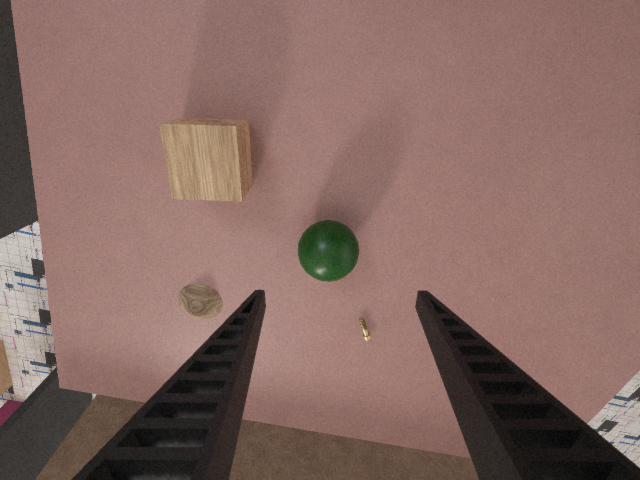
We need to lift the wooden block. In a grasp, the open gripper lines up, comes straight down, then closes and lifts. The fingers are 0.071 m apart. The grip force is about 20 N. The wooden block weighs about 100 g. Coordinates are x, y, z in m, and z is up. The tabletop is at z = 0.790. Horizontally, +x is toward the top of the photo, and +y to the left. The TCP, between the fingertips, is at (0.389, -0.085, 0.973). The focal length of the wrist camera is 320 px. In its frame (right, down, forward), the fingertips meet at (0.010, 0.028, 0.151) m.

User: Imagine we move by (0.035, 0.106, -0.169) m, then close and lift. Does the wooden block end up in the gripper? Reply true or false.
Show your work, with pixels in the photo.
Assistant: Open fingertips: (173, 152) and (253, 152)
Their height above the table: 0.013 m
Way in: clear.
The fingers overlap it by 0.034 m from their tips.
Width at the pads: 0.058 m
Once gripped, the pads press on it head-on.
Weight: about 100 g
Center of mass: (211, 158), 0.003 m horizontally from the middle of where it's gripped
The pads can hold that.
Answer: true
